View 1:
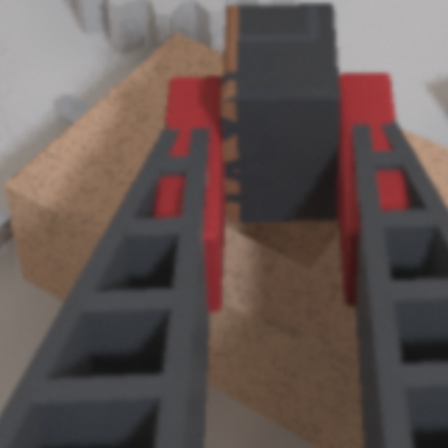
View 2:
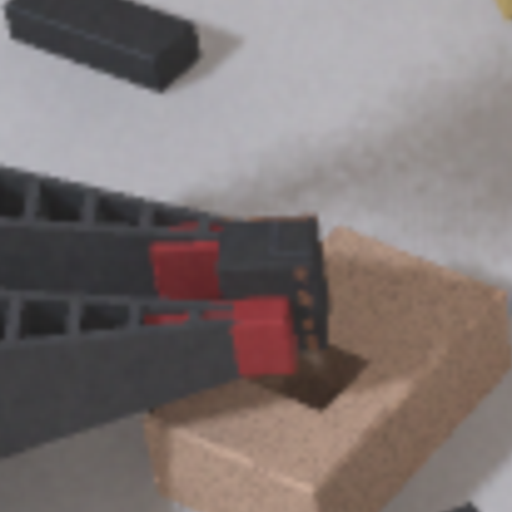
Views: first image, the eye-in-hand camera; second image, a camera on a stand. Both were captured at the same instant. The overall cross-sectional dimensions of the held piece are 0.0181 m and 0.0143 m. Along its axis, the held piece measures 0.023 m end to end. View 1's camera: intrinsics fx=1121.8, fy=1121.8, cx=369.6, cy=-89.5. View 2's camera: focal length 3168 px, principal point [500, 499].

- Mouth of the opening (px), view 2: [305, 369]
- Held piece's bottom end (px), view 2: [281, 329]
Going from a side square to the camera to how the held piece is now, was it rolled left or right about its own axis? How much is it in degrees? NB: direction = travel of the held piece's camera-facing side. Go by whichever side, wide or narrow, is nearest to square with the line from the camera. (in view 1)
0°
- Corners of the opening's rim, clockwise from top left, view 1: [290, 132], [382, 174], [310, 269], [211, 220]
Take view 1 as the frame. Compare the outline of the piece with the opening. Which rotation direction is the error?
Counterclockwise
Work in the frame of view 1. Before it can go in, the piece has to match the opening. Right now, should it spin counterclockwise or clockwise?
clockwise
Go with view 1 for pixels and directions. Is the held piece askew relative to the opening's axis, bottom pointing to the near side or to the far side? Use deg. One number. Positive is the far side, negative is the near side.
0
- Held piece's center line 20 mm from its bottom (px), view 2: [269, 251]
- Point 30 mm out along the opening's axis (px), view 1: [299, 34]
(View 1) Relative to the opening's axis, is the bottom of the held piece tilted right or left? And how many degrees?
0°
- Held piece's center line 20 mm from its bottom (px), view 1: [280, 62]
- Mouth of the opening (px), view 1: [299, 196]
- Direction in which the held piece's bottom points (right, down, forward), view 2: [0.07, 0.69, 0.72]
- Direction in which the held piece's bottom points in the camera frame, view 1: [-0.04, 0.83, 0.55]
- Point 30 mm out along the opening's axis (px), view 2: [286, 253]
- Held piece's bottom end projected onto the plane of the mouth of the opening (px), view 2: [286, 361]
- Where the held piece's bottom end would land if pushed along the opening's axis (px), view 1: [282, 216]
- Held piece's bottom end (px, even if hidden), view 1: [281, 174]
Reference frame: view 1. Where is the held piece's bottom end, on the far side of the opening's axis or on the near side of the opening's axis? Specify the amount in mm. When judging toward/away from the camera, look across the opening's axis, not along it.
Near side, 3.6 mm
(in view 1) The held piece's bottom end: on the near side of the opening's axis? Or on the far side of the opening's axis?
Near side
